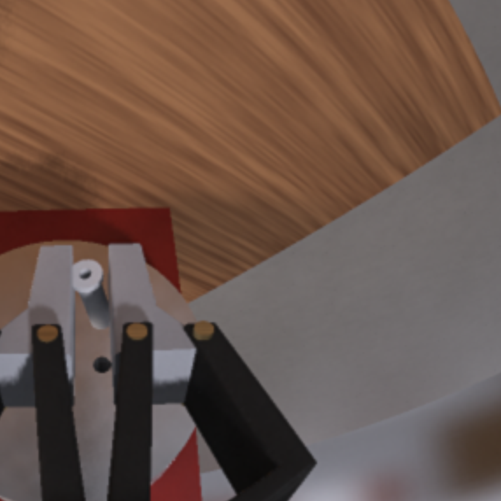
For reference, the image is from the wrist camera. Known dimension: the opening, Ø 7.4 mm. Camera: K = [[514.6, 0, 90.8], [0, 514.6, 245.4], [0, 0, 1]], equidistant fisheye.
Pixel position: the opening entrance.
[102, 364]
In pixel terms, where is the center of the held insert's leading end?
[101, 319]
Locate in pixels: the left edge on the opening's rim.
[93, 364]
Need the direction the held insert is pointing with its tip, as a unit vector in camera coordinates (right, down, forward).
[0.20, 0.61, 0.77]
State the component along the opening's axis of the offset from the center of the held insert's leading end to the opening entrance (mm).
57
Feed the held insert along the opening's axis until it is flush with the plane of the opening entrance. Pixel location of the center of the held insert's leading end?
[100, 381]
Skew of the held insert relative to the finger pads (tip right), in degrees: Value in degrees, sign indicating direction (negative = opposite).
11
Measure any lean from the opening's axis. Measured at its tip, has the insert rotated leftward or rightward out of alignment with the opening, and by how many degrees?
Rightward, 11°
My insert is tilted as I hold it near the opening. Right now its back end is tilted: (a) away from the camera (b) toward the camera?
a
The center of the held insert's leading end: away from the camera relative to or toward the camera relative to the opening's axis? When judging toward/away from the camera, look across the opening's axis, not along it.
toward
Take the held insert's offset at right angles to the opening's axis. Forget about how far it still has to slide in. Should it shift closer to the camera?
No
